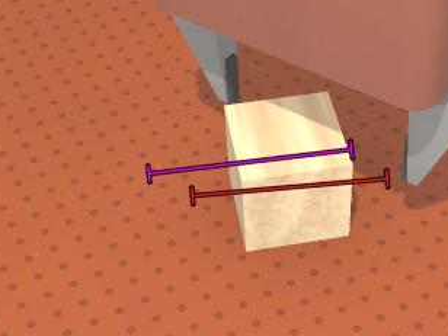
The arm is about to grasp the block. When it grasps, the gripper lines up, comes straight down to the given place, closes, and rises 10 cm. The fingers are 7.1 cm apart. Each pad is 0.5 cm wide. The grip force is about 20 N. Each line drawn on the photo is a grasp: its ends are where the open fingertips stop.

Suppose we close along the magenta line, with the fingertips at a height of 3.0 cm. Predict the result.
It's held firmly, and lifts cleanly.
